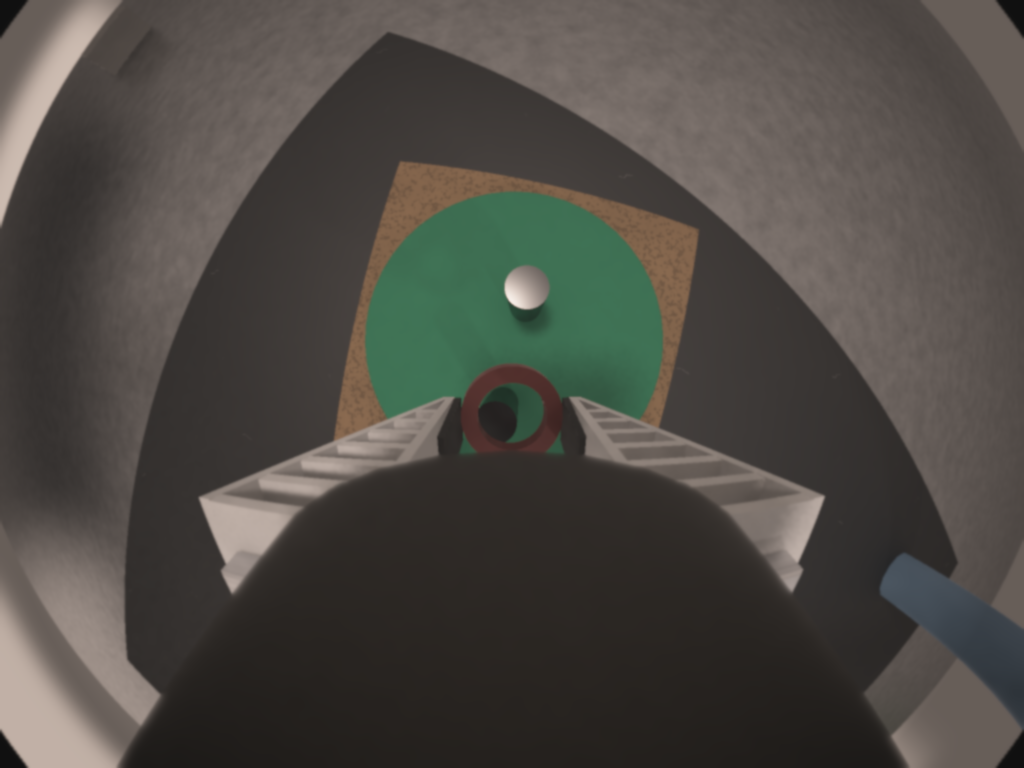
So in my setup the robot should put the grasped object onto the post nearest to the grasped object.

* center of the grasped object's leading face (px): (510, 411)
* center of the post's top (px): (495, 423)
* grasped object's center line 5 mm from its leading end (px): (511, 415)
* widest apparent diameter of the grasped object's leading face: 97 px
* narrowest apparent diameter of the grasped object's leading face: 93 px
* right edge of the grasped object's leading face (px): (558, 410)
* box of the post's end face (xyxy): [473, 401, 517, 444]
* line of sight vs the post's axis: 11°
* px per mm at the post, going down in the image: 2.5
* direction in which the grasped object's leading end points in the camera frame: [-0.08, -0.19, 0.98]
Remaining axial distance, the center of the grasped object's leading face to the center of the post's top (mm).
Hard to tell when looking along the axis: about 17 to 33 mm. A look from the side would settle it.
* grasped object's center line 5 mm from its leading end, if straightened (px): (510, 413)
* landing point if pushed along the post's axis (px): (512, 401)
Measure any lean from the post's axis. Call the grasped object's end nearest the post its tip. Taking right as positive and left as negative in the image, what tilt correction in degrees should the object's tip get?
6°
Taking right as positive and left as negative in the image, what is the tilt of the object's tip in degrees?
-6°
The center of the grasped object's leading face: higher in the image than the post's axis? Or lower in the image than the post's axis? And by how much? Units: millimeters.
higher, 8.6 mm
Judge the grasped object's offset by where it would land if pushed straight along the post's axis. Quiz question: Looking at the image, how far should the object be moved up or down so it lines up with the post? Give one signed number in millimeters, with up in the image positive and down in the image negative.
-8.6 mm
